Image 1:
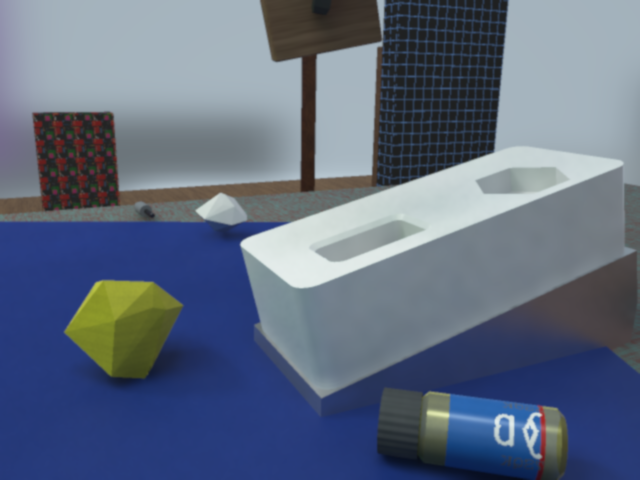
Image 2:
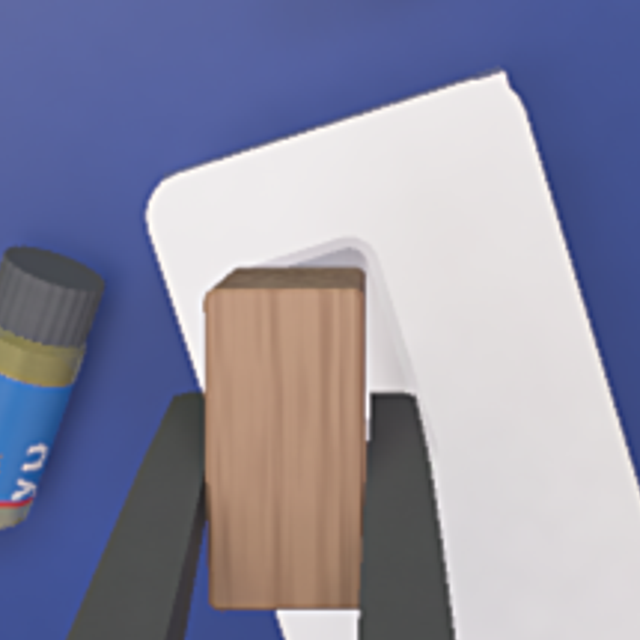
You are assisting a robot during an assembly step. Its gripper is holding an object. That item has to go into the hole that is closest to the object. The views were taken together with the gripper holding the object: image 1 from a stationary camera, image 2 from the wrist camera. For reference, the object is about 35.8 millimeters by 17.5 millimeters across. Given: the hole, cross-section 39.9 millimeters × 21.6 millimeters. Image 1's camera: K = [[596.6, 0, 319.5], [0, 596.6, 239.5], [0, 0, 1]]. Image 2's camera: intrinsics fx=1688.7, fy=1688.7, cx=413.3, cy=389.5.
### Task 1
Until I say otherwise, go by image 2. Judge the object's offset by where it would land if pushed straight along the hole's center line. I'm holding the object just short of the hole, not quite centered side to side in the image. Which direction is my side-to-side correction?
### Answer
Rightward.

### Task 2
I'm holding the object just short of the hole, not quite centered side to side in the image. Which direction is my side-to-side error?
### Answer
Leftward.

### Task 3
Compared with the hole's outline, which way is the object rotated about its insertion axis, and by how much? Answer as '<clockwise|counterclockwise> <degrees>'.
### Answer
clockwise 17.5

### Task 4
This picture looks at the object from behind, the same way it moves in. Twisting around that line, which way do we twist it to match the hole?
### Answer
Counterclockwise.

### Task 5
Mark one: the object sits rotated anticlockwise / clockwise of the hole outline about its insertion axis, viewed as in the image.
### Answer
clockwise

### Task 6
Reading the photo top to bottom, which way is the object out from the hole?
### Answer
Toward the top

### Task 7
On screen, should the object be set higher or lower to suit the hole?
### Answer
lower
